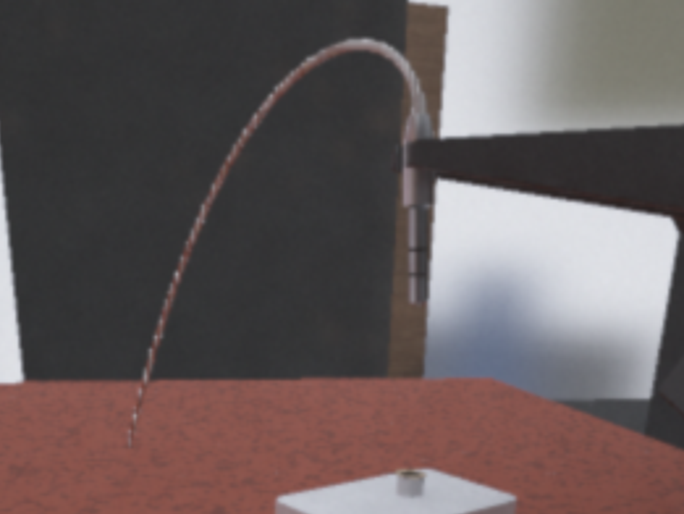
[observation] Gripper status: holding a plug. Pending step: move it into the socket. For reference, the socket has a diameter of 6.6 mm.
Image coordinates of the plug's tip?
[418, 304]
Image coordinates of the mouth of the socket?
[410, 473]
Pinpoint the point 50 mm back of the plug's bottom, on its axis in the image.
[418, 134]
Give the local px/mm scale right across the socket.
2.9
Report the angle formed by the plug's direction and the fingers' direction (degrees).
94 degrees
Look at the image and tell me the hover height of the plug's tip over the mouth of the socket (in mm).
55.9 mm
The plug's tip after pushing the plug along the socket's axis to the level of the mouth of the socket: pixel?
[407, 470]
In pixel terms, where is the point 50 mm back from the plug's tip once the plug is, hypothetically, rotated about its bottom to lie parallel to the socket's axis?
[429, 134]
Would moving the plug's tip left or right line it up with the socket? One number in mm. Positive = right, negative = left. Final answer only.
1.1
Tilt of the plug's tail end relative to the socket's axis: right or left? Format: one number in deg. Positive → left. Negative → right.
4
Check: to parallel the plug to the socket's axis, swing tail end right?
Yes
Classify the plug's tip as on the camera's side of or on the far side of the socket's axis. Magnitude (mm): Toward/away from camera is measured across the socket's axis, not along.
Unclear from this view: probably between 6.0 mm to the camera's side and 8.0 mm to the far side. A closer look or another angle would help.
